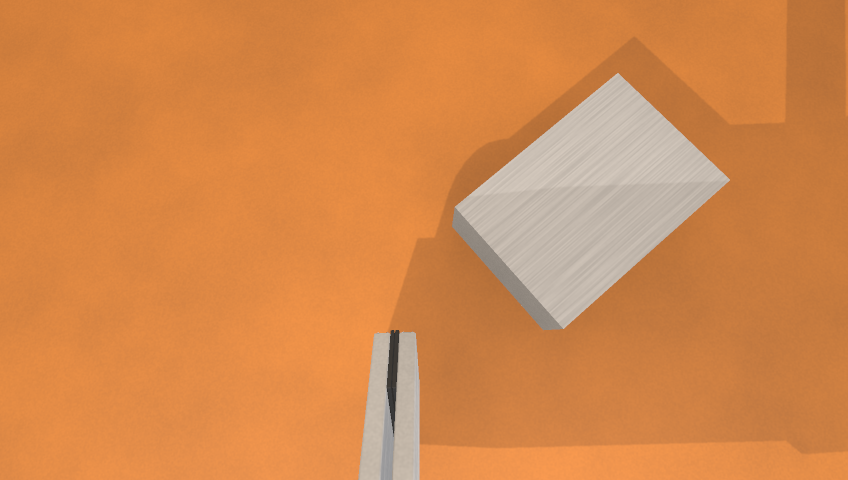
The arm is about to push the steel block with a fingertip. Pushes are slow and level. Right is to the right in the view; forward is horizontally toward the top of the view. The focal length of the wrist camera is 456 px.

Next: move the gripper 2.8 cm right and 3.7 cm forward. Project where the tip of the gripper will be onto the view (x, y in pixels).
(500, 220)

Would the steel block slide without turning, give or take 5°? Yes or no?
No
